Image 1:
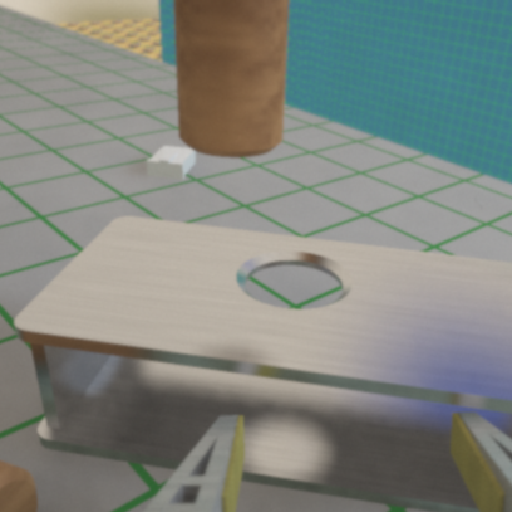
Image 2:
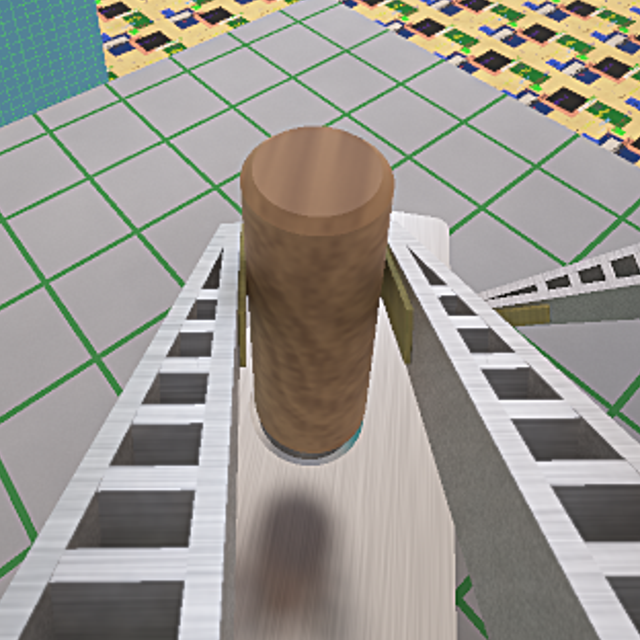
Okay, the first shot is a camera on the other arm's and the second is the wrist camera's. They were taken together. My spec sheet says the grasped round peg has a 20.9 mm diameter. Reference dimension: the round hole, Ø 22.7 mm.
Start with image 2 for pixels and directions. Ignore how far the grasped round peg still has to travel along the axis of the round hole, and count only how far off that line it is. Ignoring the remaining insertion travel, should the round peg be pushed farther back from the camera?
Yes.
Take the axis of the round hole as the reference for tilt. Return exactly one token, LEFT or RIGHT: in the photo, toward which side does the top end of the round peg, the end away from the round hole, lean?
LEFT
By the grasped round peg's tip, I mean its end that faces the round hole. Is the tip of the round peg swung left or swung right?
It's swung right.
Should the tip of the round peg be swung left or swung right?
It should be swung left.
